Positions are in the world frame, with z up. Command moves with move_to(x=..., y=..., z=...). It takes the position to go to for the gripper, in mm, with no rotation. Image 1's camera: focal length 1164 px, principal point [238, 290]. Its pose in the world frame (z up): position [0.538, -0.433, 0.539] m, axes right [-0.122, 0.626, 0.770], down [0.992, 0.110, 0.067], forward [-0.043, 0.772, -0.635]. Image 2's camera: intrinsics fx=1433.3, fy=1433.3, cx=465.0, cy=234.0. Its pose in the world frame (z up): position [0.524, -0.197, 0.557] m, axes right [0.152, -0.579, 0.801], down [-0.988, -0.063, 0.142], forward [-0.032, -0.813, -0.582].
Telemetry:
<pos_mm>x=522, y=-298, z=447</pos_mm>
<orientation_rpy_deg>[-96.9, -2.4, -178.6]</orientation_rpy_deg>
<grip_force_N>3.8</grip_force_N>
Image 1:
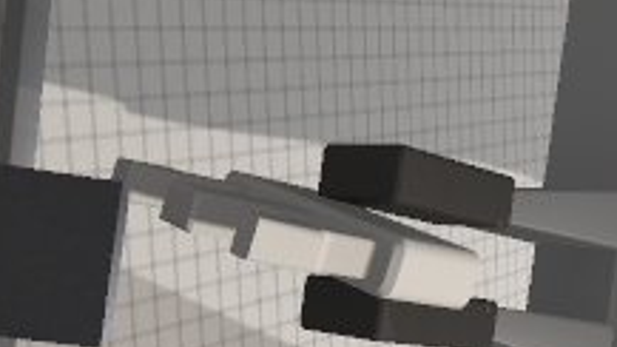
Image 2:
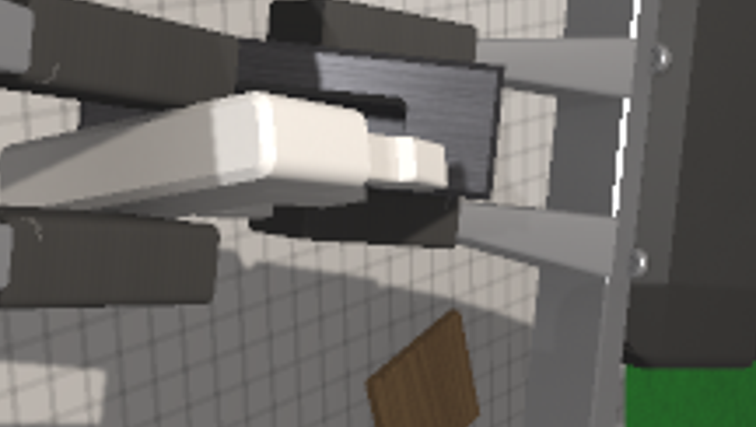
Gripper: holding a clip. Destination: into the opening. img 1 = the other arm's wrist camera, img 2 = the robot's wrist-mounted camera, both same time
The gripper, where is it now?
x=522, y=-298, z=447
